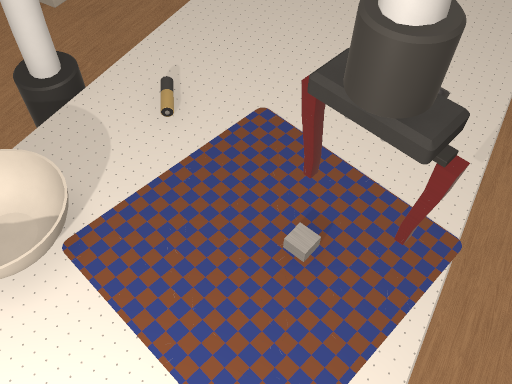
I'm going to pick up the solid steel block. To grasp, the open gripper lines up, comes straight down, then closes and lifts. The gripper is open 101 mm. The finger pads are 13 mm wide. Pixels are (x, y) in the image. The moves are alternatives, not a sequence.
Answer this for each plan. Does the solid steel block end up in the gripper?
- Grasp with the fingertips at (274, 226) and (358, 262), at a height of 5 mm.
Yes
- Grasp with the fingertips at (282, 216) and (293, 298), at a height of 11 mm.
No
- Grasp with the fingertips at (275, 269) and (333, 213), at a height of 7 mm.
Yes
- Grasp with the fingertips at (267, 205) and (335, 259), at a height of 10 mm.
Yes
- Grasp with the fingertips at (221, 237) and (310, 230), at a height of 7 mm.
No
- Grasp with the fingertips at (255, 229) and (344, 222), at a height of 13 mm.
No
